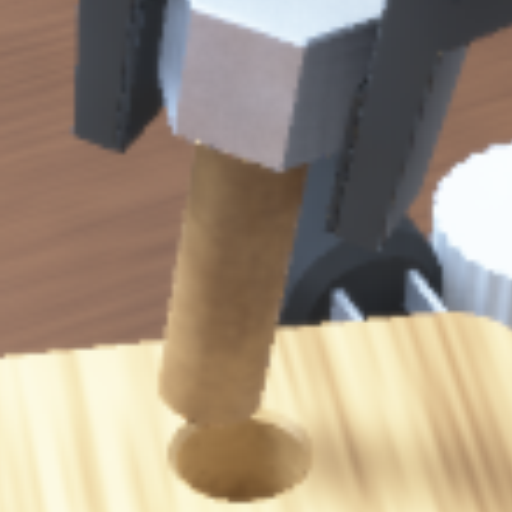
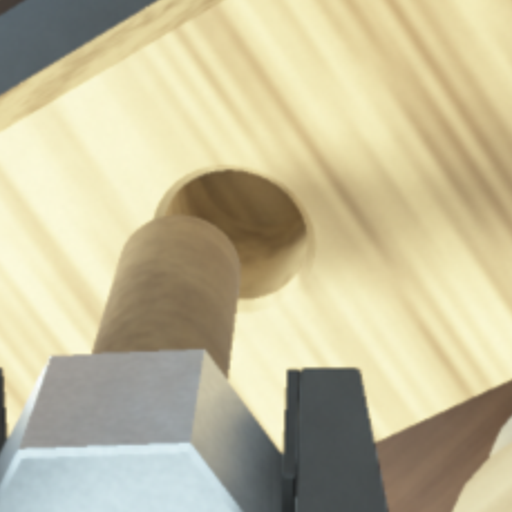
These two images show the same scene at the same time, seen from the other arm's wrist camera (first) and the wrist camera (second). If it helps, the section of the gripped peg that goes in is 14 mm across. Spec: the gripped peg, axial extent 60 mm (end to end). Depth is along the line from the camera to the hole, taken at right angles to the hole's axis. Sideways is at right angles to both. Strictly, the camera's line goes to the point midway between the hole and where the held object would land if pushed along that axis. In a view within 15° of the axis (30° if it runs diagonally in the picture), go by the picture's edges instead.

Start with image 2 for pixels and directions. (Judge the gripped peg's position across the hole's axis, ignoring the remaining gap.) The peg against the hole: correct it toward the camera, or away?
toward the camera
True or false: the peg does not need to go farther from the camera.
True
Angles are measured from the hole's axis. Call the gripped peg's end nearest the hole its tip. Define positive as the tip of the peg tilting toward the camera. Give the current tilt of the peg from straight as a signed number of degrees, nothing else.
-6
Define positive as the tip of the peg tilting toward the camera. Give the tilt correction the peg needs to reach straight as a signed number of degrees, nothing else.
6
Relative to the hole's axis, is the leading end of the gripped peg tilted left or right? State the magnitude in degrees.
left, 5°
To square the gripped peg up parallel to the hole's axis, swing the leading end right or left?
right
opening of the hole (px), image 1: [241, 453]
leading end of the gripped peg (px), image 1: [207, 403]
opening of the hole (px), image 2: [233, 240]
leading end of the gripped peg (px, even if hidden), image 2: [180, 264]
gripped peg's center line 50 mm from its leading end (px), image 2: [131, 505]
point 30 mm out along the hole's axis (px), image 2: [179, 375]
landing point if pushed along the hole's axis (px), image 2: [192, 237]
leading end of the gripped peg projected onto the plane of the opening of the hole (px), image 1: [207, 443]
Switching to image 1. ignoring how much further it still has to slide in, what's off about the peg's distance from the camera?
it's too far
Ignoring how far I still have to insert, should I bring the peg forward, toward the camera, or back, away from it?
I should bring it forward.
